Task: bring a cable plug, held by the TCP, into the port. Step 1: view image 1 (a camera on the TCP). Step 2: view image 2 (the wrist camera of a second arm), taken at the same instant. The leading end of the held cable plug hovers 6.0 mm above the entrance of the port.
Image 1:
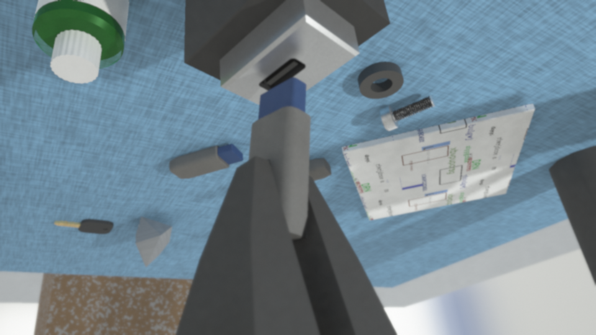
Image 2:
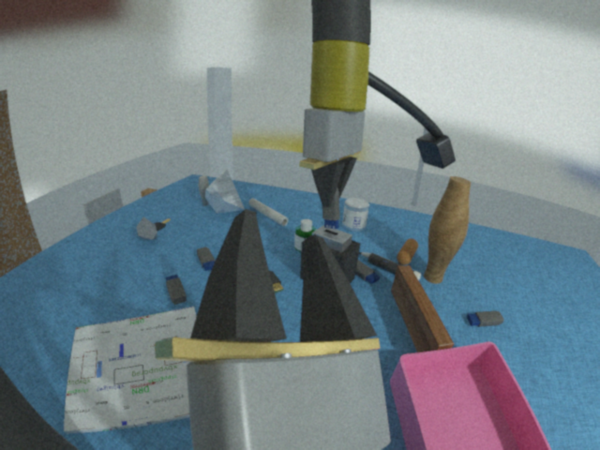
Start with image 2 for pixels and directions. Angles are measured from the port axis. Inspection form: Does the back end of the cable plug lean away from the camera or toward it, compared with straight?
The back end leans 6° away from the camera.
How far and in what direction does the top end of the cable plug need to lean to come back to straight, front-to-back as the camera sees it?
6° toward the camera
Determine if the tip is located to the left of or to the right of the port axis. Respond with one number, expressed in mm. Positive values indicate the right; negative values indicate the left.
0.0
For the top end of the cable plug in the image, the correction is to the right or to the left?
right
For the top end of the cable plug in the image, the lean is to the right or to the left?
left
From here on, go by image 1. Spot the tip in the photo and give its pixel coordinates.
(282, 90)
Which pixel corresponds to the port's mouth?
(281, 75)
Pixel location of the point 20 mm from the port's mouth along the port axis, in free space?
(287, 126)
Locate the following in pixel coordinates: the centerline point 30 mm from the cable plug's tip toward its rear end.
(277, 175)
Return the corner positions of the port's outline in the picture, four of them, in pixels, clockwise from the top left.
(256, 85), (292, 56), (308, 66), (272, 92)
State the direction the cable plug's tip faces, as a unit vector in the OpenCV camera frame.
[0.04, -0.92, 0.40]
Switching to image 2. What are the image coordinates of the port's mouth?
(331, 232)
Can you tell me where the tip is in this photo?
(331, 227)
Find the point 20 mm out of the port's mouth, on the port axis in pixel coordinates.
(332, 217)
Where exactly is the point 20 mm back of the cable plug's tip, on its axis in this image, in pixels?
(330, 211)
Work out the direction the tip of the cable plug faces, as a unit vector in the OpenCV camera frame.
[0.07, 0.94, 0.33]
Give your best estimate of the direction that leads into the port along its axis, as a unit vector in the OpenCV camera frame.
[-0.04, 0.89, 0.45]
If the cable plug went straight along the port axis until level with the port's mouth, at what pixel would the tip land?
(331, 232)
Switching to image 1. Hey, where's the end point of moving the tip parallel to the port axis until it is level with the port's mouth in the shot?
(281, 75)
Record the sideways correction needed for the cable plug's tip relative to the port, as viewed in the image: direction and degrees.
Left, 8°
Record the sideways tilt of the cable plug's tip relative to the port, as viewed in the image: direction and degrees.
Right, 8°
